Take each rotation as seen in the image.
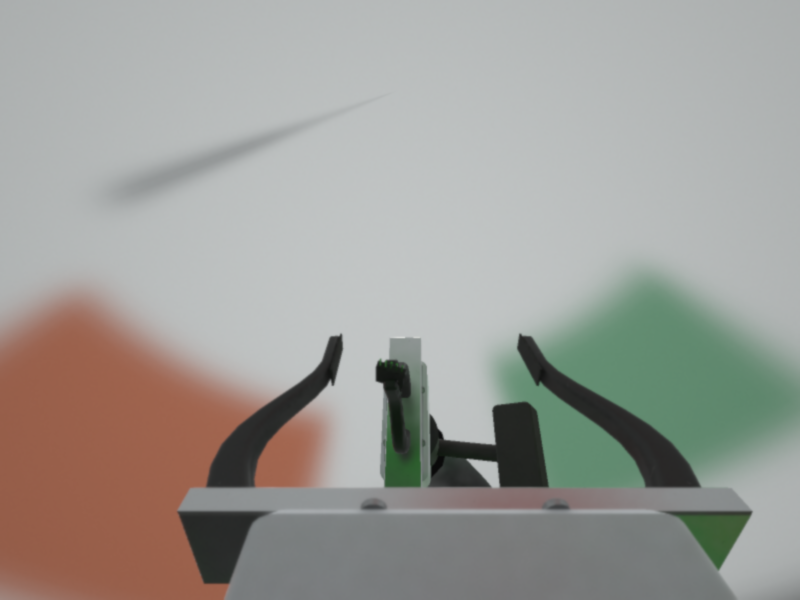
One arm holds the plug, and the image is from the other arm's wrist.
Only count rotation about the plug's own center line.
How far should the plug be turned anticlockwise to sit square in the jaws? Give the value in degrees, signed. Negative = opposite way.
16
